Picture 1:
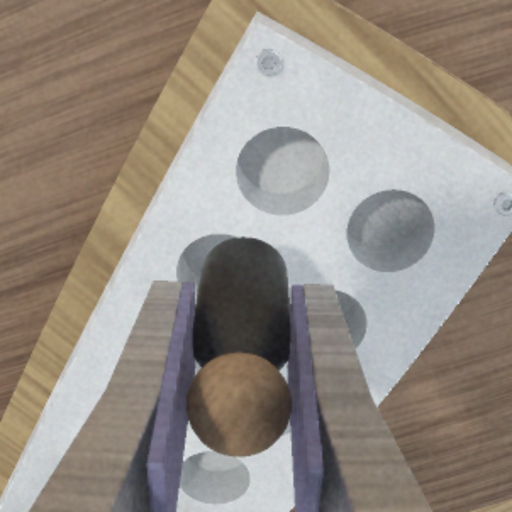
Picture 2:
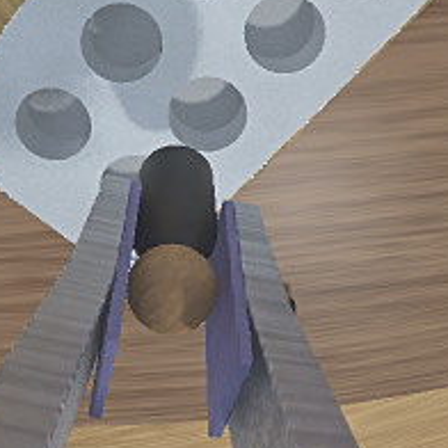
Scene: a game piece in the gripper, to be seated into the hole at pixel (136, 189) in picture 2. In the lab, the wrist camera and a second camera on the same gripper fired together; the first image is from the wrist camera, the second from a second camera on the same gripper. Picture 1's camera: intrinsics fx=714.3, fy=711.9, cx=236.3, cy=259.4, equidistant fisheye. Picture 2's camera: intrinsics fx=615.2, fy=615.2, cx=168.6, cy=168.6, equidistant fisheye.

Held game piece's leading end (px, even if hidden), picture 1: (244, 275)
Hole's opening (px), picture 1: (282, 172)
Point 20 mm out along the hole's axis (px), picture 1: (286, 209)
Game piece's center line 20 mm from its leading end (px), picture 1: (241, 333)
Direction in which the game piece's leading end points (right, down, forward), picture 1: [0.03, -0.43, 0.90]
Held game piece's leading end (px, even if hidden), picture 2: (176, 178)
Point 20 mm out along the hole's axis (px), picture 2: (129, 232)
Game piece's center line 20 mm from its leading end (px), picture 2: (174, 228)
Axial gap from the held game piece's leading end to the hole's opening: 17.8 mm
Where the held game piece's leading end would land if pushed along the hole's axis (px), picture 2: (177, 144)
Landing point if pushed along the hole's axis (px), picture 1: (245, 235)
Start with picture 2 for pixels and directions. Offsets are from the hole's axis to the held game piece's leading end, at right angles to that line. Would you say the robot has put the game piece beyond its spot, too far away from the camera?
No
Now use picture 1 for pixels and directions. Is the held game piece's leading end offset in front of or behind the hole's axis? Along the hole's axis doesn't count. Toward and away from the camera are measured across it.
Behind
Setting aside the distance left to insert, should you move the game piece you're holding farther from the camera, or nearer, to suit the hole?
Nearer
